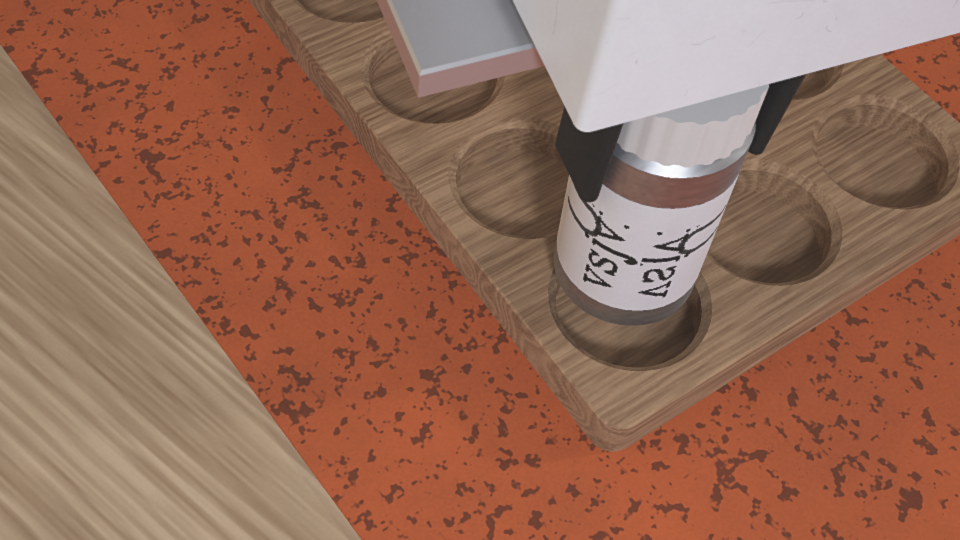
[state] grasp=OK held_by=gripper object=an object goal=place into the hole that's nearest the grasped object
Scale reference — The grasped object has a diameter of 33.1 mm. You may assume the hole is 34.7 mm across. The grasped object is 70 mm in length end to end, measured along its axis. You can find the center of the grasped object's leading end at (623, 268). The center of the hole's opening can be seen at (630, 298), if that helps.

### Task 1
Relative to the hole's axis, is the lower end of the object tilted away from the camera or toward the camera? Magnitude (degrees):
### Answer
0°
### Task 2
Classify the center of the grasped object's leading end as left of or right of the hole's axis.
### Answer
left
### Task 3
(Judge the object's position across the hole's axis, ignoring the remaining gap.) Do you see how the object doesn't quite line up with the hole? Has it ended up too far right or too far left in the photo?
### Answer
It's ended up too far left.
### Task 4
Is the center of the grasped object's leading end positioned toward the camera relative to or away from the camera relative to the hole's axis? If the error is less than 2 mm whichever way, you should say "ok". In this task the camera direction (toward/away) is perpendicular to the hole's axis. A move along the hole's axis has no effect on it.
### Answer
away
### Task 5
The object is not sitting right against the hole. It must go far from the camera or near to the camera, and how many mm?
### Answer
Near to the camera, by 4.4 mm.
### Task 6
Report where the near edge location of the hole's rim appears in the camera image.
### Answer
(611, 359)
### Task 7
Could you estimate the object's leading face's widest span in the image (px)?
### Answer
125
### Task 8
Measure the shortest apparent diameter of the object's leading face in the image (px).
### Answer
101
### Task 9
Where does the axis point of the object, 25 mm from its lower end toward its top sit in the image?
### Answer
(641, 205)
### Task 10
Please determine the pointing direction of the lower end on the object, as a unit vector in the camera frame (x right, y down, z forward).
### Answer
[-0.05, 0.55, 0.84]
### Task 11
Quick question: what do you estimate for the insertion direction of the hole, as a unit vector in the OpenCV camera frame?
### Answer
[-0.05, 0.55, 0.84]
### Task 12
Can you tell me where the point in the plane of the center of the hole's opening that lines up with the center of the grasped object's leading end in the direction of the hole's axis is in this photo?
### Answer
(620, 278)
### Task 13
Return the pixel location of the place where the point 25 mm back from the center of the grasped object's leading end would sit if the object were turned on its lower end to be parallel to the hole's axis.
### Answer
(641, 205)
